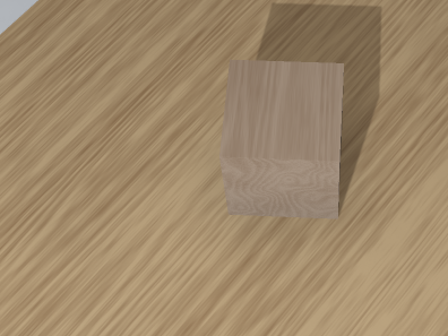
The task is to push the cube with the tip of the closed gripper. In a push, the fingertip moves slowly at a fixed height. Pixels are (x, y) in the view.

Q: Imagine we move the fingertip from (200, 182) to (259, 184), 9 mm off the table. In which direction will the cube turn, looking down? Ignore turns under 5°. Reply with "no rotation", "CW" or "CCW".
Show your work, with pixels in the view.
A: In the view, it goes mostly right.
The center of mass is at (284, 140). Projected to the push's height, it's at (286, 161).
The push's line passes below the center of mass.
Pushing right, below the center of mass, turns it counterclockwise.
Answer: CCW
